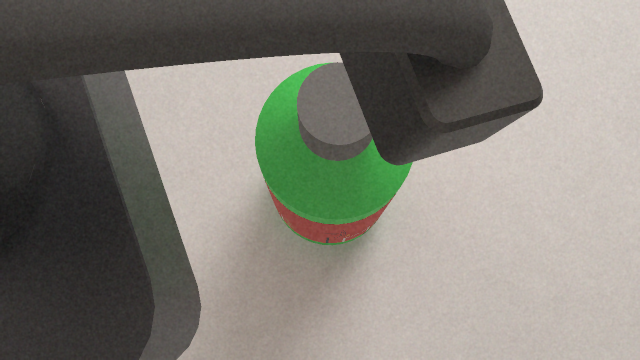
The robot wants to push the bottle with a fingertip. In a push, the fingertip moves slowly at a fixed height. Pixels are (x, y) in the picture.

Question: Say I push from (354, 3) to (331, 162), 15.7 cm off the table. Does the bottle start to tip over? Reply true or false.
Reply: true

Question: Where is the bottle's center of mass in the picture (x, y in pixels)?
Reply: (332, 164)
